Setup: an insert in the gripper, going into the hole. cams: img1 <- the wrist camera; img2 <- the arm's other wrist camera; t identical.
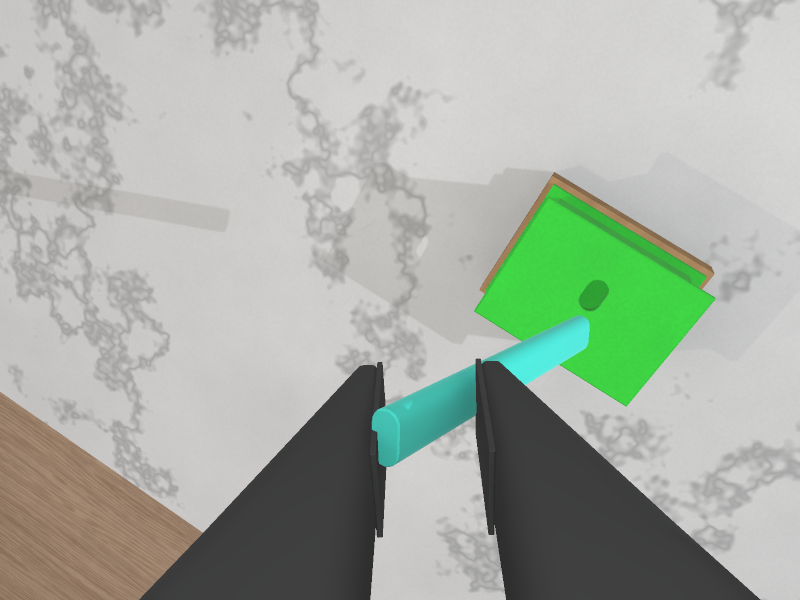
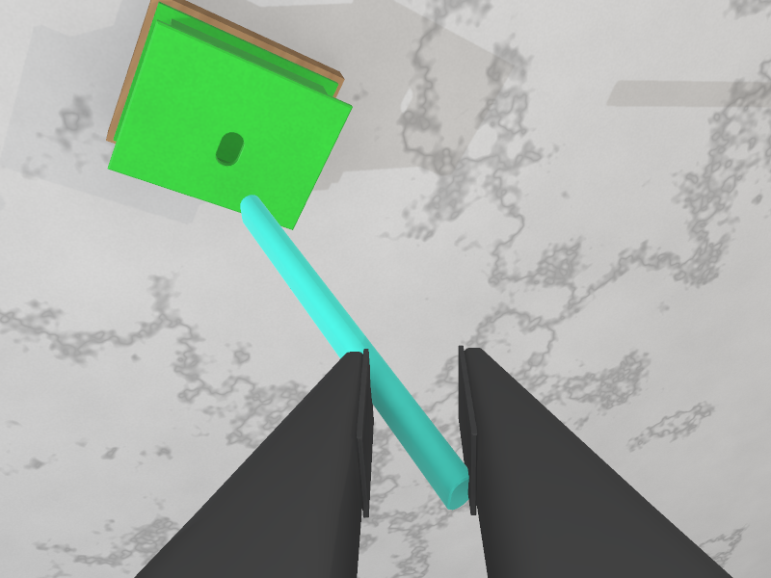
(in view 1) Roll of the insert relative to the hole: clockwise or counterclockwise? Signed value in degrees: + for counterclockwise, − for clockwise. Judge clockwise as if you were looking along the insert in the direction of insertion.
30.2
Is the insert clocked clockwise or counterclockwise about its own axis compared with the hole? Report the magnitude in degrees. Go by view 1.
Counterclockwise, 30.2 degrees
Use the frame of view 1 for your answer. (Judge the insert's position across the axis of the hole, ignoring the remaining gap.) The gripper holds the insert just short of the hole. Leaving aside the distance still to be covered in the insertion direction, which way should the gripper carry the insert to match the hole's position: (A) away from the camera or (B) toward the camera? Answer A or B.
A
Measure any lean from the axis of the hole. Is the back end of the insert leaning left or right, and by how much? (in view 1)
Left, 16.9°
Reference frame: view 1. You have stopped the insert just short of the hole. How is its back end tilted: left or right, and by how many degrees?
Left, 16.9°
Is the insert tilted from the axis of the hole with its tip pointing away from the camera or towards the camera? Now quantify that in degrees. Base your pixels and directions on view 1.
Away, 8.6 degrees
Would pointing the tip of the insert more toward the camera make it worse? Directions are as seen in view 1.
No
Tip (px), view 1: (579, 332)
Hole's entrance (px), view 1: (593, 295)
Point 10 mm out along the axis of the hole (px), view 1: (592, 309)
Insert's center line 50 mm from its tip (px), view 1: (466, 393)
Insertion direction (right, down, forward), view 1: [0.28, -0.32, 0.90]
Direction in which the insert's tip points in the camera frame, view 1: [0.54, -0.14, 0.83]
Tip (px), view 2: (250, 210)
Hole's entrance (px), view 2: (230, 149)
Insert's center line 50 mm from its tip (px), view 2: (379, 383)
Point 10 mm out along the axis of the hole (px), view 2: (233, 167)
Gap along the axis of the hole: 28.5 mm
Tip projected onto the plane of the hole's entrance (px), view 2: (239, 153)
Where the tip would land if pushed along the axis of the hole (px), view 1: (585, 290)
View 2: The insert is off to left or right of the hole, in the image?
Right
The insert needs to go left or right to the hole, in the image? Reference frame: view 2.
Left
